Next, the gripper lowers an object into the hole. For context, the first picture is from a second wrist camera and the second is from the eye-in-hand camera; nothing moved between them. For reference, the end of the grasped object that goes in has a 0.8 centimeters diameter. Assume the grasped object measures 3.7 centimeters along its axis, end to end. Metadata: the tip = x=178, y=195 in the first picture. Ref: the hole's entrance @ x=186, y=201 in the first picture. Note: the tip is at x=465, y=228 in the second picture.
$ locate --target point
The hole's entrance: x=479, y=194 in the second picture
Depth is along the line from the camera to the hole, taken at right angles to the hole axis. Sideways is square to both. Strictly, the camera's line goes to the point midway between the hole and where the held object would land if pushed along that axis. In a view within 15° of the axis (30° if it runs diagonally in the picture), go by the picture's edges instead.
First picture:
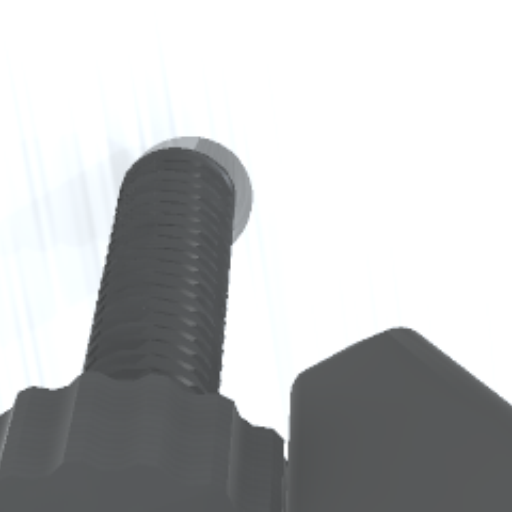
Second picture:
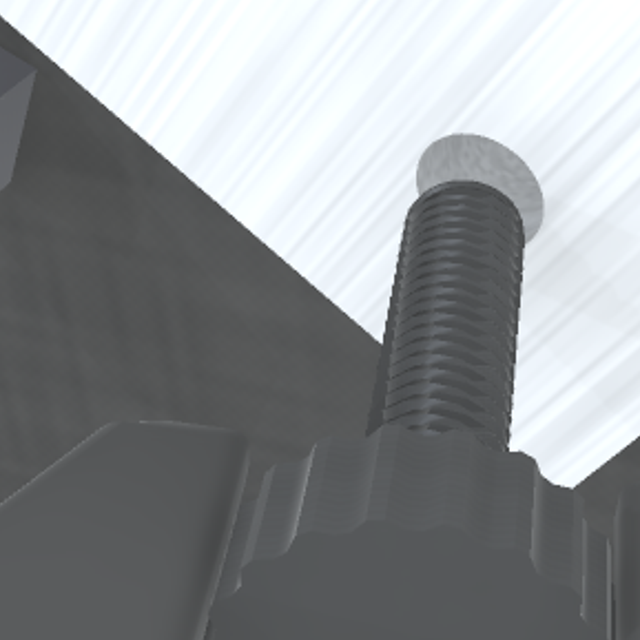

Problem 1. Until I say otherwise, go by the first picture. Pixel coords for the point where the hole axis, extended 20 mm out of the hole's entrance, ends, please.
x=239, y=305

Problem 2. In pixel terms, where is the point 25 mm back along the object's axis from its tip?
x=141, y=442

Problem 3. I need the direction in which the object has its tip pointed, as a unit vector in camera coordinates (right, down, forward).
[0.06, -0.50, 0.86]

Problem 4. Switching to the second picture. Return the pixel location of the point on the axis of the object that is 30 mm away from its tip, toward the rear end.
x=422, y=558

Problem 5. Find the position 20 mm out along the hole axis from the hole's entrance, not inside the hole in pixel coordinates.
x=340, y=377

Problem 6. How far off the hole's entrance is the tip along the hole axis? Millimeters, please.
2.1 mm

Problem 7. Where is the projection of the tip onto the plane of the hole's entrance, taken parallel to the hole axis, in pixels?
x=477, y=211

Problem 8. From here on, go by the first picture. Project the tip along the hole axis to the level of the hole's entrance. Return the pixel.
x=173, y=186

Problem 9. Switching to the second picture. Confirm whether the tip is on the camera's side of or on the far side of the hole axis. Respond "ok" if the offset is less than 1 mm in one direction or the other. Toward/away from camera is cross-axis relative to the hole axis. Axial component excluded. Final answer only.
Far side

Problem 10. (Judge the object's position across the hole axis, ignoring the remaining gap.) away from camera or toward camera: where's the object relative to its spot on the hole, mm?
away from camera, 1.3 mm

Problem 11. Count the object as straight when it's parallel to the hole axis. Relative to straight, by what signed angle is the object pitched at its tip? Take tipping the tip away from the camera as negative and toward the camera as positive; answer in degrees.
-12°

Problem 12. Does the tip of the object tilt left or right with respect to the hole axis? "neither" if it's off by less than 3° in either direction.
Left

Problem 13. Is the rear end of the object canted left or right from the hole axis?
Right
